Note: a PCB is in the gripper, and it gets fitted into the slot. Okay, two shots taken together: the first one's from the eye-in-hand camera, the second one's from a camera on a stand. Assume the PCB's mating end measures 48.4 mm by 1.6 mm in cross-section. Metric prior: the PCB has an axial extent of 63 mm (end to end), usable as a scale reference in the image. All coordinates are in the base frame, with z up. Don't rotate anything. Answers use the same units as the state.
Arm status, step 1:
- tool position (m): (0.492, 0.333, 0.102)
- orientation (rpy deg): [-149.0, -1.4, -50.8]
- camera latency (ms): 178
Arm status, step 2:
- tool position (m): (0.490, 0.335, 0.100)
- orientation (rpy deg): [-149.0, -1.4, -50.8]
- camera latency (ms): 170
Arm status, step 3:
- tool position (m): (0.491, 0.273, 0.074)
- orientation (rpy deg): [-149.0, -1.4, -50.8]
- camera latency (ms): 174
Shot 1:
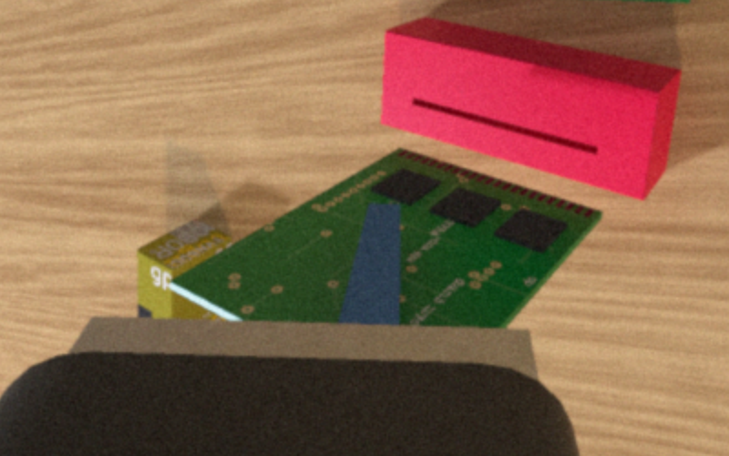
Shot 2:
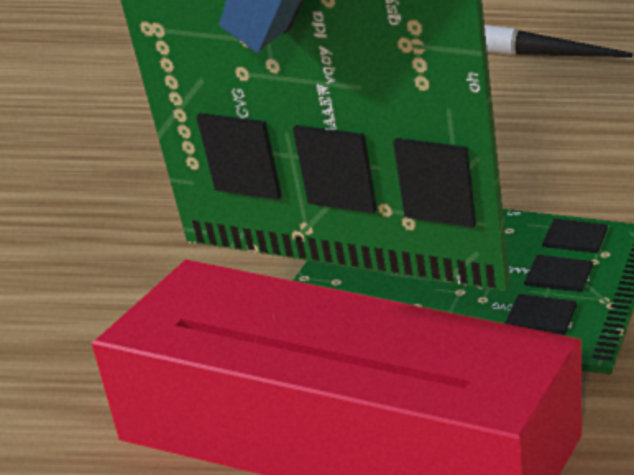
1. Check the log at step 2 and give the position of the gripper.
(0.490, 0.335, 0.100)

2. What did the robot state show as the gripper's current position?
(0.491, 0.273, 0.074)

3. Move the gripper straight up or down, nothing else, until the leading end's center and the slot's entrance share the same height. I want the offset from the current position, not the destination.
(0.000, 0.000, -0.020)
